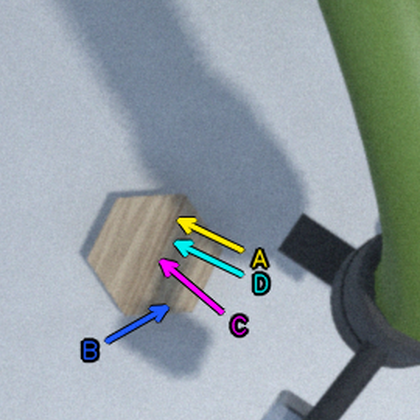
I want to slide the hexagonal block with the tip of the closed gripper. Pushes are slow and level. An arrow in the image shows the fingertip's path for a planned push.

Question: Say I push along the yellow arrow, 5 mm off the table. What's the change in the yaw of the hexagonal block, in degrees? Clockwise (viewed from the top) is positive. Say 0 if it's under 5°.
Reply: -19

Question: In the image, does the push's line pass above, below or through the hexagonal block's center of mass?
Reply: Above it

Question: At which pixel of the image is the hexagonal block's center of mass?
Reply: (154, 255)

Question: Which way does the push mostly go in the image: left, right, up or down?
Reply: left

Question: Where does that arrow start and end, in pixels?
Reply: From (241, 250) to (180, 220)
